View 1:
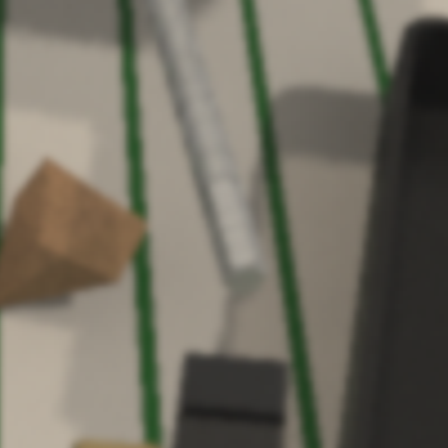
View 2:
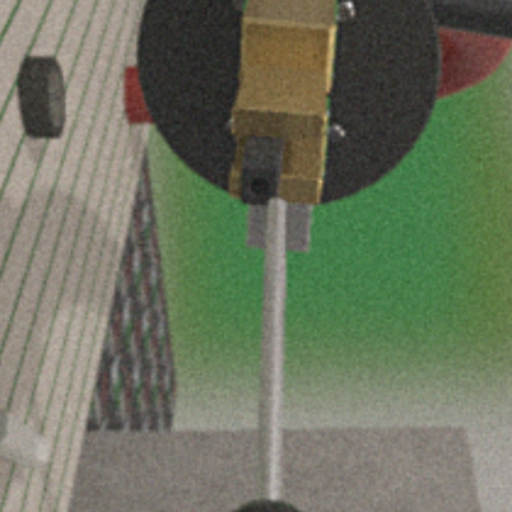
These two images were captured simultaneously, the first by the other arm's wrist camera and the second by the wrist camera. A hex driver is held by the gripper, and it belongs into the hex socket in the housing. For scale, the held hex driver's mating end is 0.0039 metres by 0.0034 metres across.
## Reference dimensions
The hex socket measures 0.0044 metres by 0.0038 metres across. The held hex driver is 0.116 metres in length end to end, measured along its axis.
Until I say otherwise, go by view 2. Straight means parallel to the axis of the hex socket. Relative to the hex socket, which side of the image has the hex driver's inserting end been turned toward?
Left
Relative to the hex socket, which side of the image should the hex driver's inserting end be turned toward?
Right
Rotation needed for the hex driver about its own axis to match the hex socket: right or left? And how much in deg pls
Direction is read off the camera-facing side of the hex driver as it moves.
Can't tell exactly from this view: somewhere between 34° left and 4° left. A closer look or another angle would help.
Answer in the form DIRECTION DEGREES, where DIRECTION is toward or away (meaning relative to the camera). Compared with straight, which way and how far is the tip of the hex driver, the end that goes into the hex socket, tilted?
toward 17
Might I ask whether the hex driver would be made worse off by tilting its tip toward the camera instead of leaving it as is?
Yes
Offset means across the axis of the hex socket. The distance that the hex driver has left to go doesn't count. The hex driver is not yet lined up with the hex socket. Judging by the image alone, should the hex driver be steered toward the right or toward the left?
Toward the left
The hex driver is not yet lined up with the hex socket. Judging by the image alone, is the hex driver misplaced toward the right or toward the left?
Toward the right
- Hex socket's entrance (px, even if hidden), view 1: (234,386)
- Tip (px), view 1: (246,280)
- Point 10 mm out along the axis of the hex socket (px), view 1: (243,294)
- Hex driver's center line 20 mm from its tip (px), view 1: (197,114)
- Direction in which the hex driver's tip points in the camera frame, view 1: [0.27, 0.55, -0.79]
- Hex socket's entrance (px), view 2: (259,187)
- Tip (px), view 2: (276,203)
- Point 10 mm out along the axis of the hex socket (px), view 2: (255,207)
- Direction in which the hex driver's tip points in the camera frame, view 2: [-0.03, -0.74, 0.67]
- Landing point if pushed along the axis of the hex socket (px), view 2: (278,188)
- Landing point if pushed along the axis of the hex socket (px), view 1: (239,352)
